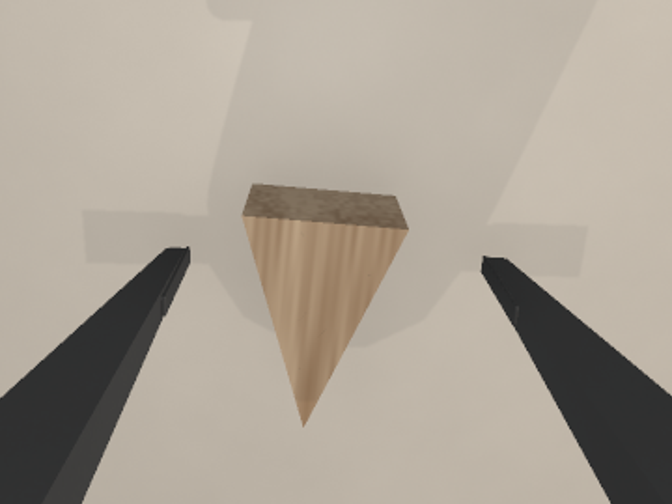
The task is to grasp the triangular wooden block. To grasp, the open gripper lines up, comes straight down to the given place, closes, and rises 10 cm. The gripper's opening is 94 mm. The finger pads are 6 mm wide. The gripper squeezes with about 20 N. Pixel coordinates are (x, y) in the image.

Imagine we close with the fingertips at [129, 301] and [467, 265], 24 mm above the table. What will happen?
A finger catches its edge, and pushes it aside.
